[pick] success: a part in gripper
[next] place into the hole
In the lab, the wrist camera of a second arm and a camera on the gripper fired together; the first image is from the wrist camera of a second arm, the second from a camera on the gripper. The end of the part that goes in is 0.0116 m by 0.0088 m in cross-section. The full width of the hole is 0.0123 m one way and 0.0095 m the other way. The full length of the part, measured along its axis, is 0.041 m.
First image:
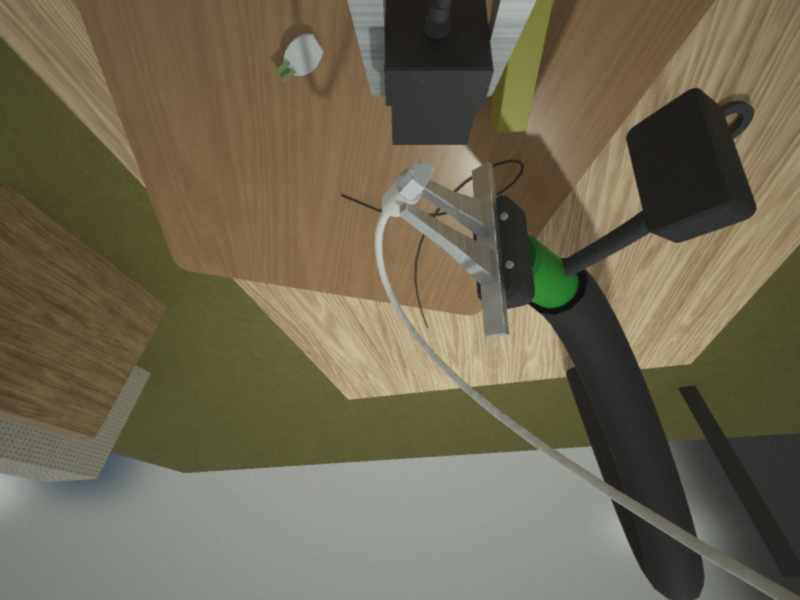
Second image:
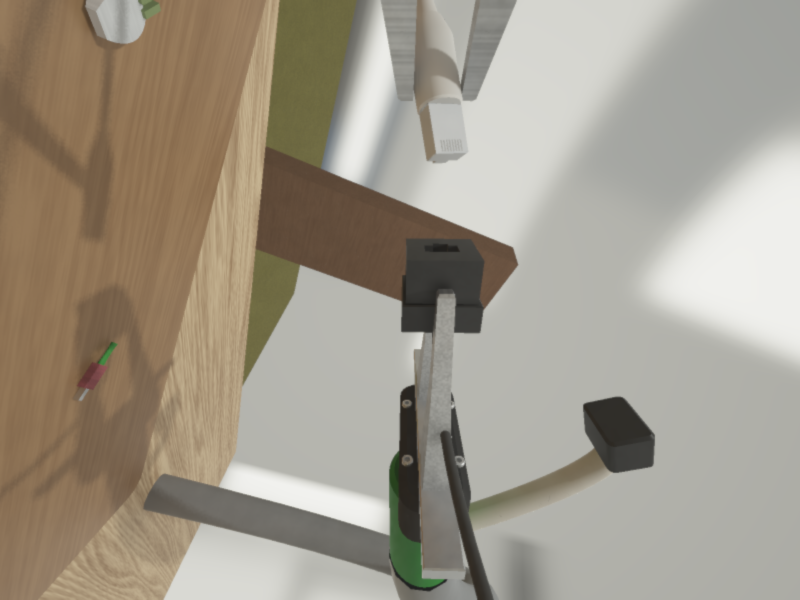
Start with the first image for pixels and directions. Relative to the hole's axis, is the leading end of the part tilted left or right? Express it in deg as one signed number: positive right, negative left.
23

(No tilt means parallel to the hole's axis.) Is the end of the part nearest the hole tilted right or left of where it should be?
right

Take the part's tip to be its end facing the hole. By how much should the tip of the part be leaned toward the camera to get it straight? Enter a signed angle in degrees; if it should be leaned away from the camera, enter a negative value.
-9°

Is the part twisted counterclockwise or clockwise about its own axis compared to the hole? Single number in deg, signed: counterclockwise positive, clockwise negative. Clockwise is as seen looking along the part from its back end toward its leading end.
24

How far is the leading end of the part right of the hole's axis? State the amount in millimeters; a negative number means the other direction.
0.2
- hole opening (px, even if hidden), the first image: (428, 115)
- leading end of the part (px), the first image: (423, 173)
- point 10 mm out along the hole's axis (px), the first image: (426, 137)
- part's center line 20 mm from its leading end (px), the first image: (405, 192)
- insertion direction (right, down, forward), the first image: [0.00, -0.30, -0.95]
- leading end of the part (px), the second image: (447, 157)
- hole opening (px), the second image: (441, 248)
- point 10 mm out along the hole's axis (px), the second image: (443, 220)
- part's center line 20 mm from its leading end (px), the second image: (437, 92)
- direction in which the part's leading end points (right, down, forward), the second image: [0.17, 0.98, 0.08]
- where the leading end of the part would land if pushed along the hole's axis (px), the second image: (441, 248)
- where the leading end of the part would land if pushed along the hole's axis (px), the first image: (429, 114)

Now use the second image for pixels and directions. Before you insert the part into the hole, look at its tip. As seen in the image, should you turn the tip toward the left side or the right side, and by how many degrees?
The left side, 13 degrees

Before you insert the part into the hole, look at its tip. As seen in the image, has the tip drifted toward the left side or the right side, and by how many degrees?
The right side, 13 degrees
